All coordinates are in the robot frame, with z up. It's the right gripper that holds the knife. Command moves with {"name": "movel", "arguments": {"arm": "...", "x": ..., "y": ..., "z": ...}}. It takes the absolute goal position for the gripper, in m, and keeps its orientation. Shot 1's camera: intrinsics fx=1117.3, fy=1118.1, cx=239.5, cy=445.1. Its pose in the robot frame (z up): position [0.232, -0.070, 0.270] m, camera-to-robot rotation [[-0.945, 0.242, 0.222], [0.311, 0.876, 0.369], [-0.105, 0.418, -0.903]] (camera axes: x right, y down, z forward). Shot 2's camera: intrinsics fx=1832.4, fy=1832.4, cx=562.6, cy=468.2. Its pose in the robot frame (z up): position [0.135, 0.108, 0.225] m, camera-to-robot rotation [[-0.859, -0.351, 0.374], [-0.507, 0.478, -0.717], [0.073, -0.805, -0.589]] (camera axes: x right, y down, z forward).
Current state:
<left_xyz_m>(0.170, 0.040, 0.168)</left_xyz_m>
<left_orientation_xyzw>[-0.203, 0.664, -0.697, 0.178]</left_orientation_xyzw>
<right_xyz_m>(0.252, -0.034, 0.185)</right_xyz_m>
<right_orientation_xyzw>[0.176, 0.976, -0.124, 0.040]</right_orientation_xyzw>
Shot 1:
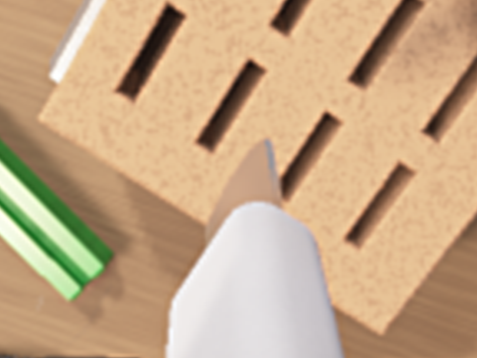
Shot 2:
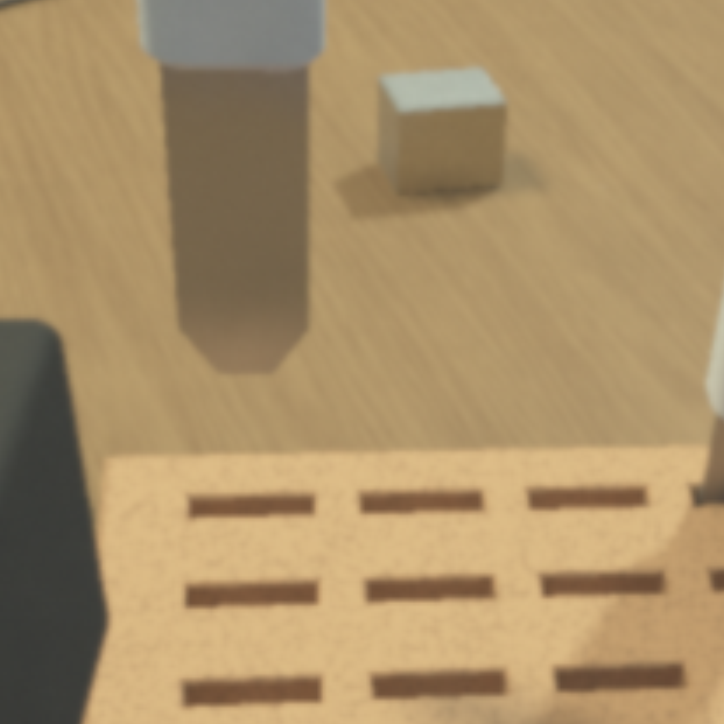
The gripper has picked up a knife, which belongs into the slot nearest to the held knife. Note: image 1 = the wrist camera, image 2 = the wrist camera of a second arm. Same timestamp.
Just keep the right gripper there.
{"name": "movel", "arguments": {"arm": "right", "x": 0.252, "y": -0.034, "z": 0.185}}
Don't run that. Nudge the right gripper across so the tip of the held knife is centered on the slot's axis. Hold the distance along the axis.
{"name": "movel", "arguments": {"arm": "right", "x": 0.253, "y": -0.034, "z": 0.185}}
